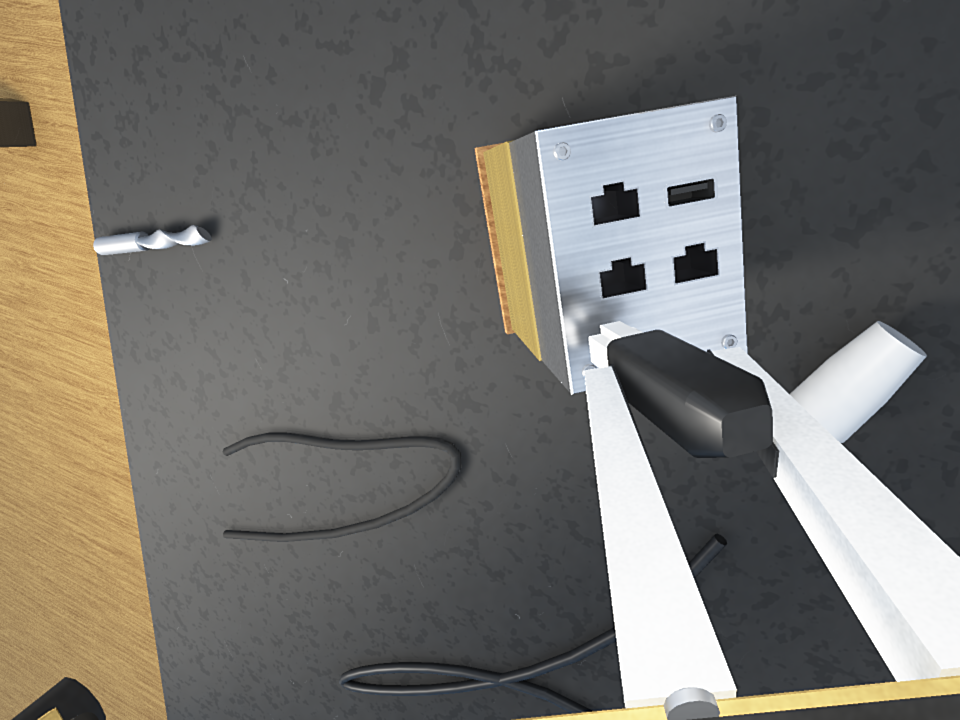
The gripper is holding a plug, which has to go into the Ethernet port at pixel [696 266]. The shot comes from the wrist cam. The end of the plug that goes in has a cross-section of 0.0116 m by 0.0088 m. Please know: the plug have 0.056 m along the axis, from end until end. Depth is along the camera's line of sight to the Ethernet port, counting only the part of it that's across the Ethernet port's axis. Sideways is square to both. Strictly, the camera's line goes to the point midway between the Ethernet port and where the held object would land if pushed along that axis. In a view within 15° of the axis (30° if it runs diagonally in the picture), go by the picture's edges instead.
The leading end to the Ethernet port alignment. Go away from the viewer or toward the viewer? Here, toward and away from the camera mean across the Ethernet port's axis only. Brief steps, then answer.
Leading end at [611, 343], Ethernet port at [696, 266]
Gap along the axis ≈ 6.4 mm
Pushed straight in, it lands at [603, 338]
Its miss has a component of 52.3 px toward the viewer
Scale that way ≈ 3.57 px/mm
Offset = 52.3 / 3.57 = 14.6 mm
Answer: Away
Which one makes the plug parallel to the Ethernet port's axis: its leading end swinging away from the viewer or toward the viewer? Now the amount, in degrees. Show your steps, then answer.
If it were straight, the plug would be seen about 25° from end-on
It's seen about 27° from end-on
Its rear end leans 27 - 25 = 2° away from the viewer, so its leading end points toward the viewer
Answer: 2 degrees away
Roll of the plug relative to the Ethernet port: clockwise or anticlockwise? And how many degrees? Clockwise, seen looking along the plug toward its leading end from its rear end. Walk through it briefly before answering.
Across its leading end, its midline runs from [610, 327] to [613, 360]
Matched to the Ethernet port, that would run from [610, 327] to [613, 360]
So it's rolled about 0°
Answer: 0 degrees
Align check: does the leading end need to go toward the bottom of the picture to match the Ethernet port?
No
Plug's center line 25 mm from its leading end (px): [657, 373]
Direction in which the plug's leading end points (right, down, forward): [-0.17, -0.27, 0.95]
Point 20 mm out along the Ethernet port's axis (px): [739, 276]
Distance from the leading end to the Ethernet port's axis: 29.8 mm
